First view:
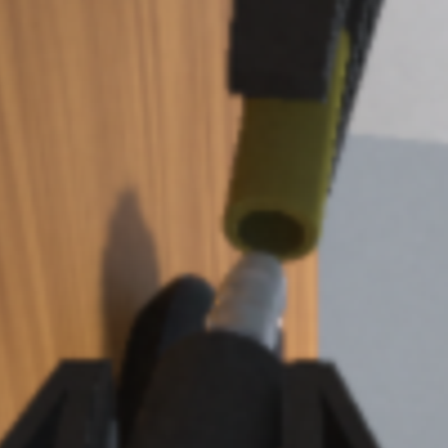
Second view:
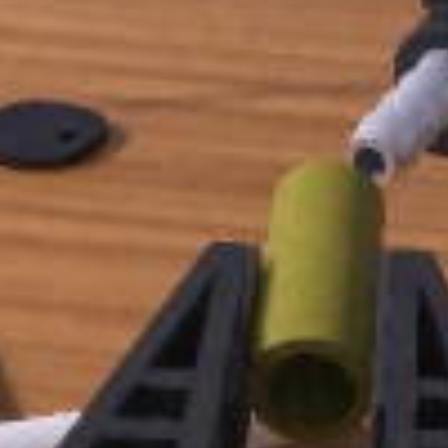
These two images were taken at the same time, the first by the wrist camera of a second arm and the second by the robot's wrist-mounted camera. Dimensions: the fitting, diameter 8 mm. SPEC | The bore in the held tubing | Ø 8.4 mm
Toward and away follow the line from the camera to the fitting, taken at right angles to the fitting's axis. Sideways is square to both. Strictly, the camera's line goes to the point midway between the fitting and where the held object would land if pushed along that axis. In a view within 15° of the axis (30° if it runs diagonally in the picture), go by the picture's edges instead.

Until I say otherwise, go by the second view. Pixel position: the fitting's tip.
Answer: (369, 163)
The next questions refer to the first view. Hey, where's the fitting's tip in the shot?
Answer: (258, 276)
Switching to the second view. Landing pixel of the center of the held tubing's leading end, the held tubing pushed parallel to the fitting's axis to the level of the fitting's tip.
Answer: (369, 163)
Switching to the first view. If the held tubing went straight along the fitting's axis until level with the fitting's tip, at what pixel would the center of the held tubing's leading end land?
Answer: (257, 276)
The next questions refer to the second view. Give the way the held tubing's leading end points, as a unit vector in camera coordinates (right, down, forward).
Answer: [0.05, -0.51, 0.86]
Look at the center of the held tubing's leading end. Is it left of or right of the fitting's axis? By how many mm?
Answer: 0 mm
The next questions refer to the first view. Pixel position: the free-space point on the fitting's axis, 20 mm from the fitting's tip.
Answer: (282, 196)
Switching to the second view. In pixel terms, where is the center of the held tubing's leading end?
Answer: (329, 206)
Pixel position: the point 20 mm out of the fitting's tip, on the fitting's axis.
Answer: (292, 247)
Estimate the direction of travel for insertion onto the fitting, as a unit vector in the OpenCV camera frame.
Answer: [0.41, -0.45, 0.79]
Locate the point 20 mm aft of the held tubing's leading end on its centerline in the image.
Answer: (318, 311)
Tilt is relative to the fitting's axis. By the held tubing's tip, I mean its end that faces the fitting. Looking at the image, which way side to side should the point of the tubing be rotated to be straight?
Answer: Right
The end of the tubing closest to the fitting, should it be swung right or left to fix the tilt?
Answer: It should be swung right.
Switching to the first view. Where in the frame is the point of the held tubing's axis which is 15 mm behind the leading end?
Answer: (285, 141)
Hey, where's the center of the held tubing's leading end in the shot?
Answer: (271, 232)
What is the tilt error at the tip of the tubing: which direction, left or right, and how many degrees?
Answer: Right, 6°
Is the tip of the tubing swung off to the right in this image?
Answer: Yes.
